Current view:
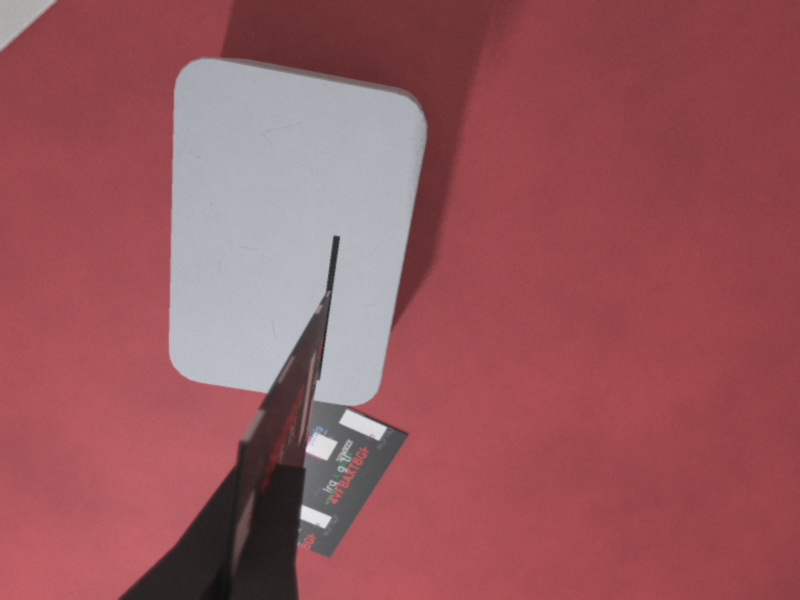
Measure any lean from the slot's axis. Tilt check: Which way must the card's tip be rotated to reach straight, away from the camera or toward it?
The tip must be rotated 11° toward the camera.
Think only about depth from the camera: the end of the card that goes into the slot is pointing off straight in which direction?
Away from the camera
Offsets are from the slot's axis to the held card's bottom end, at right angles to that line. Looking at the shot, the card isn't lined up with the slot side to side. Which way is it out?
Right
